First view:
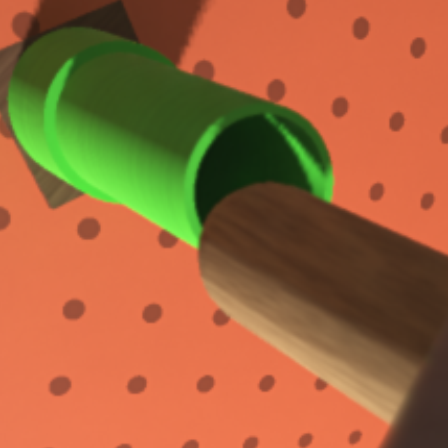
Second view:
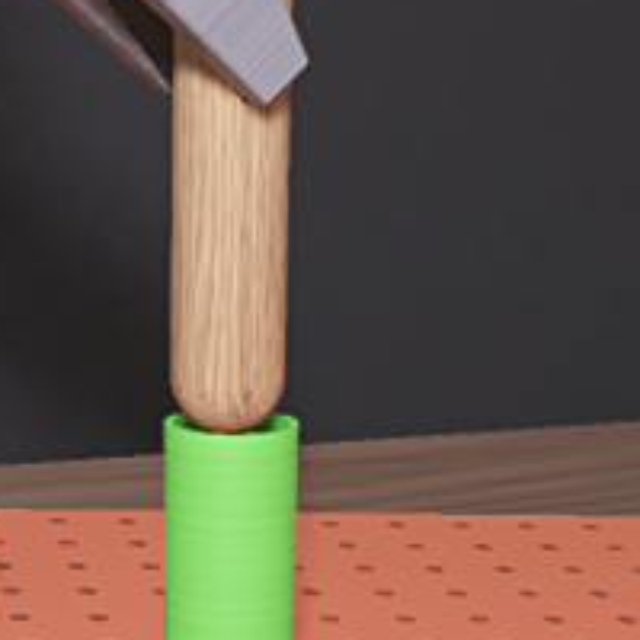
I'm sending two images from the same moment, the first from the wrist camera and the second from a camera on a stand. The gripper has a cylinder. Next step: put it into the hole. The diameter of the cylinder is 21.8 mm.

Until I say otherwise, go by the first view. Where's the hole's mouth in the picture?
[262, 190]

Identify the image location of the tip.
[238, 238]

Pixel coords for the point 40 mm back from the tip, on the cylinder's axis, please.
[392, 323]

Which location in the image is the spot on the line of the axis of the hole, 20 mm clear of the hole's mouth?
[334, 224]

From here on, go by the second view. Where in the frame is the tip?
[226, 430]

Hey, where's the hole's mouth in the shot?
[231, 422]

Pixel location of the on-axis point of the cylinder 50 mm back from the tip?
[230, 169]

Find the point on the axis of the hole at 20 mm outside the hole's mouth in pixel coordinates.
[233, 321]

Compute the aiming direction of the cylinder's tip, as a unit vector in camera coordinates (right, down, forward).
[0.00, 0.98, 0.20]

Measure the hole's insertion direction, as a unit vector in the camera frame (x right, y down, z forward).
[0.00, 0.98, 0.20]

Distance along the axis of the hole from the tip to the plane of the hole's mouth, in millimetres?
0.2 mm

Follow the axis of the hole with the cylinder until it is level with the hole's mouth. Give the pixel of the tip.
[226, 431]

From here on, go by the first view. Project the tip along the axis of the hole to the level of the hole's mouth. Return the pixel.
[237, 238]

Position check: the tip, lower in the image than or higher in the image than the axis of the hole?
Lower

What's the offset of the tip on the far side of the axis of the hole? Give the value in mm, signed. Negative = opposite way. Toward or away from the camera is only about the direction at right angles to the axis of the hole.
-0.3
